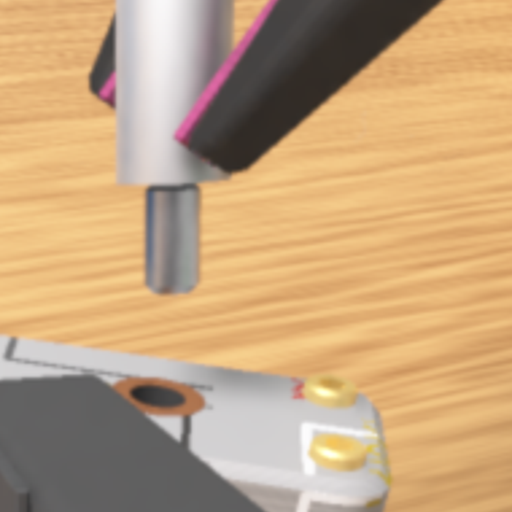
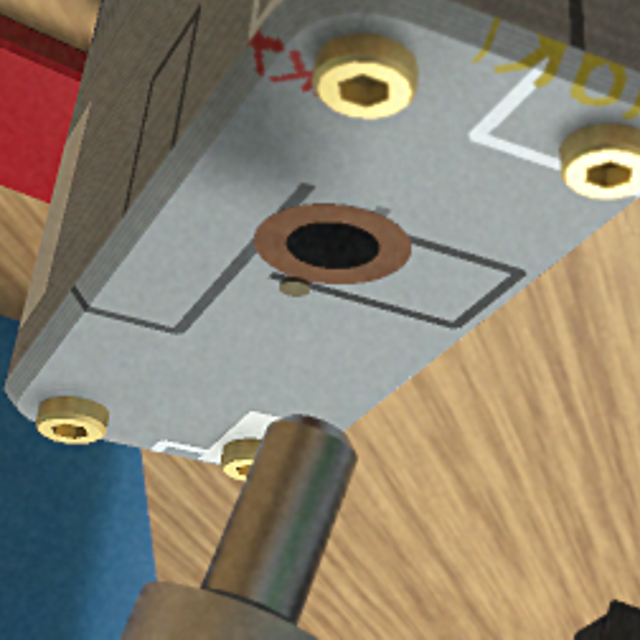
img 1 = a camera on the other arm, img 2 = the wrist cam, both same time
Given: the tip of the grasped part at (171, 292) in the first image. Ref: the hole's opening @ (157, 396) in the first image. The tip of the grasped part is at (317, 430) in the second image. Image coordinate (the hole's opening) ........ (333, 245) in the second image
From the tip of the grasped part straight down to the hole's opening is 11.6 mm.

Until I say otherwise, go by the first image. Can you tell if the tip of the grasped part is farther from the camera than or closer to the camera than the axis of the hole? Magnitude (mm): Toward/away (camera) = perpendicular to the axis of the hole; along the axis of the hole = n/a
closer, 0.4 mm
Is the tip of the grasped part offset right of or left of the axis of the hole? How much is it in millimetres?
left, 0.5 mm
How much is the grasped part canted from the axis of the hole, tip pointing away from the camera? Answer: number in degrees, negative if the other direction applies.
-13.2
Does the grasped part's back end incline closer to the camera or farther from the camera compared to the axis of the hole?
farther
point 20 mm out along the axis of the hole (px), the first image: (192, 212)
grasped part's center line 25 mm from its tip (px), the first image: (174, 34)
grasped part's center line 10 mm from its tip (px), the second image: (248, 606)
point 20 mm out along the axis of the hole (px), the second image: (301, 577)
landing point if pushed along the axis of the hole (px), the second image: (334, 250)
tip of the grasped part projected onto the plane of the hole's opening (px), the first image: (152, 397)
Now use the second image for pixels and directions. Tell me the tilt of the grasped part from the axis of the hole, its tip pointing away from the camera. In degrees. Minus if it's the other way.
-3.7
